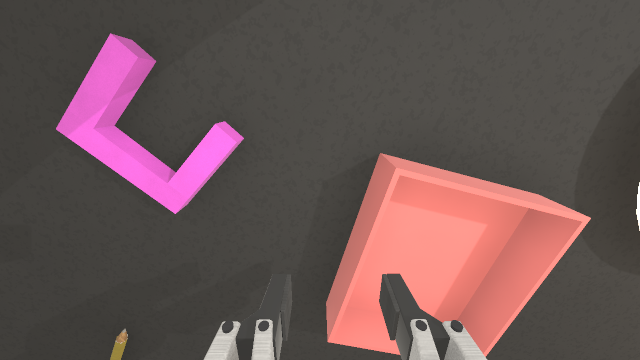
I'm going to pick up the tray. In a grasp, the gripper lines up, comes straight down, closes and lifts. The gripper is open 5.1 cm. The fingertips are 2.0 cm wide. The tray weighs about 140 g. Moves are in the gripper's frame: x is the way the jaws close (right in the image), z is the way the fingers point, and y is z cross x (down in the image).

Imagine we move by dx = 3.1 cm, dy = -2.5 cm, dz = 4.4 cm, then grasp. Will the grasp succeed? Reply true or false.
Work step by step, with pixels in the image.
Open fingertips: [340, 212] and [411, 212]
Their height above the table: 3.3 cm
Way in: clear.
The fingers overlap it by 0.8 cm from their tips.
Width at the pads: 0.8 cm
Once gripped, the pads press on it head-on.
Weight: about 140 g
Center of mass: [428, 263], 8.4 cm horizontally from the middle of where it's gripped
The pads can hold that.
Answer: true

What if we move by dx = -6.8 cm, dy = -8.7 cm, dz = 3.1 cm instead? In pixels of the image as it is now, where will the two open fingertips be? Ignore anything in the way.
[171, 127] and [260, 127]

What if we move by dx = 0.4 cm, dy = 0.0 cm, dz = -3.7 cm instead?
[290, 357] and [411, 356]
